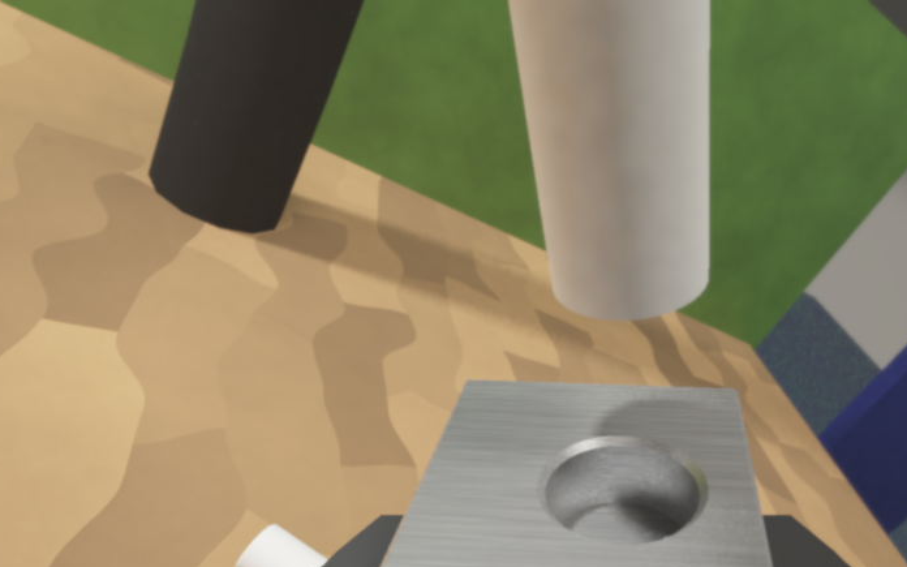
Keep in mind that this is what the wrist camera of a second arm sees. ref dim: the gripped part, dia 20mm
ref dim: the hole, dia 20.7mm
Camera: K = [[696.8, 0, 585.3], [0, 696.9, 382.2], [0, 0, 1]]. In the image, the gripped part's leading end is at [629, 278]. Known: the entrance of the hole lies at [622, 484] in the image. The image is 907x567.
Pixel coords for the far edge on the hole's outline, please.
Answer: [623, 439]
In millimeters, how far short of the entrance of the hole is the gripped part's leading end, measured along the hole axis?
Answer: 25 mm
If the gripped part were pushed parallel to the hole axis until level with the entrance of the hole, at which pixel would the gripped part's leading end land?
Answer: [625, 436]
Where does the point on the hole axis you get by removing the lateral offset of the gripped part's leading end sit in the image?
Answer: [626, 314]
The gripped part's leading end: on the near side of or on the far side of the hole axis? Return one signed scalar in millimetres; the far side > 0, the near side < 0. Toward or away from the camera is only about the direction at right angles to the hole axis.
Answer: +11
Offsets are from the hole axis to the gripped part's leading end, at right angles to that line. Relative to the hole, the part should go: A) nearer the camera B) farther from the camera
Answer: A
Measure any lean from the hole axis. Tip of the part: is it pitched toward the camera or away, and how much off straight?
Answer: Away, 7°
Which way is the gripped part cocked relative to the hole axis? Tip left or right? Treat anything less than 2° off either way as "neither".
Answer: Right
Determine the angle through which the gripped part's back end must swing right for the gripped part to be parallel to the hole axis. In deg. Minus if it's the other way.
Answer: +5
